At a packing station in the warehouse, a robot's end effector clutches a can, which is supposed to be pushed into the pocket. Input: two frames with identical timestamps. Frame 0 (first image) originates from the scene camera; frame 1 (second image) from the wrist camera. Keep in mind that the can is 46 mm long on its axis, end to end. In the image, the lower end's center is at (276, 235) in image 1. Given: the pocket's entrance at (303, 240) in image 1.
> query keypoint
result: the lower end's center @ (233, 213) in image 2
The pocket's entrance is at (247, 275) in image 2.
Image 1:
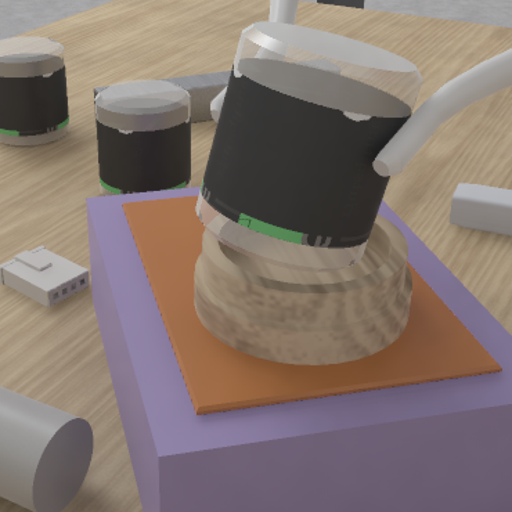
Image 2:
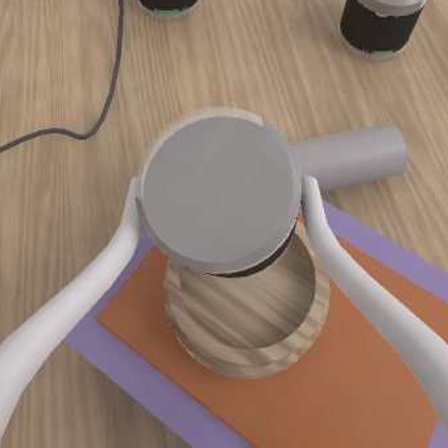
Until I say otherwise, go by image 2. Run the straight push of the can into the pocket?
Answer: No. Tilt the can's top 5° right and 14° away from the camera, pivoting on its lower end. Shift the can 6.1 mm right and 16.8 mm towards the camera. Then guide it straight in.
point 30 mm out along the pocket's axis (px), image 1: (310, 129)
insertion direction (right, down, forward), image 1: [0.02, 0.88, 0.47]
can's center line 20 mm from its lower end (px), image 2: (227, 202)
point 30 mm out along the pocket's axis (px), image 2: (251, 244)
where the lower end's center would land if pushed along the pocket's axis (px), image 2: (233, 224)
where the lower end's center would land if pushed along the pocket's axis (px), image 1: (275, 271)
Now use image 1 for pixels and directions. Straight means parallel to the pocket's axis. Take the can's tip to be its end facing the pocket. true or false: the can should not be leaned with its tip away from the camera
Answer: false
